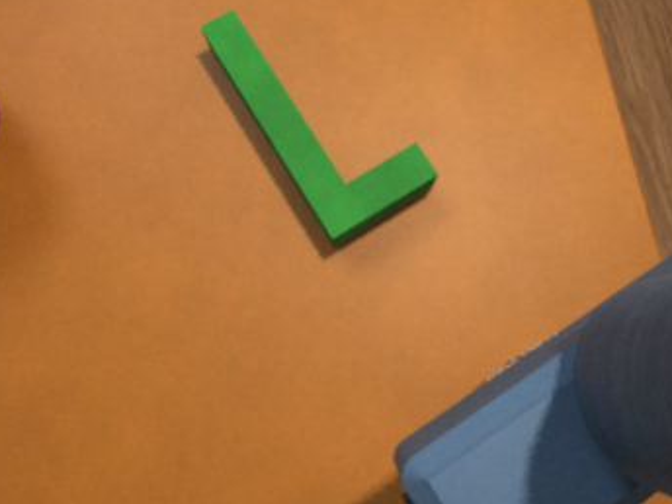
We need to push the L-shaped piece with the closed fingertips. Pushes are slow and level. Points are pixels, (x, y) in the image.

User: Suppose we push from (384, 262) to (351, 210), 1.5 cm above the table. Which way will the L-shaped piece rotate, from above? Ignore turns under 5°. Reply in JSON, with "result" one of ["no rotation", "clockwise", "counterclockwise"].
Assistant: {"result": "no rotation"}

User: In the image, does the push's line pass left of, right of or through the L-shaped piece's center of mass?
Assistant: Through it

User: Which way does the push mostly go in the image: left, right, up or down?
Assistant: up
